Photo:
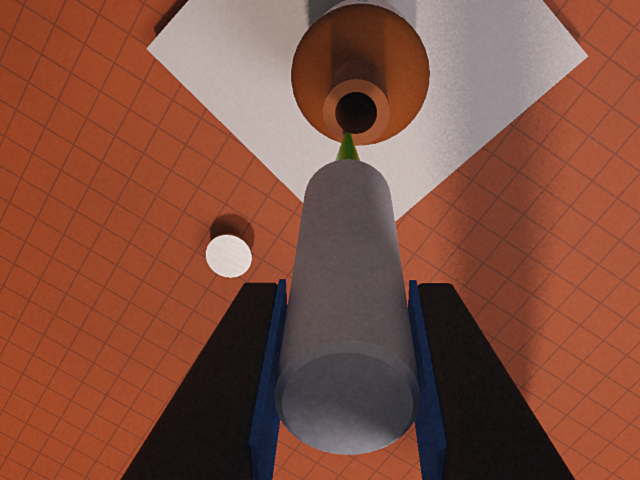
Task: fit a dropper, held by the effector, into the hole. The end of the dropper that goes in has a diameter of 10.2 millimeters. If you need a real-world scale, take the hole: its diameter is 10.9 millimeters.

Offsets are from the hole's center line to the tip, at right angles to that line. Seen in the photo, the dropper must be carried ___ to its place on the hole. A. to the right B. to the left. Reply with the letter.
A
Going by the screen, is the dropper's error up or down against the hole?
The error is down on the screen.
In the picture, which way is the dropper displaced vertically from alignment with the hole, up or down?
Down
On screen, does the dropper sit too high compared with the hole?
No
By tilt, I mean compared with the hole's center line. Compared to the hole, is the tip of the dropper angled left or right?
Left.
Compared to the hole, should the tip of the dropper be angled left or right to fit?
Right.
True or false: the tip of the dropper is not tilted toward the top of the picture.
False
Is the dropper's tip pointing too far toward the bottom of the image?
No
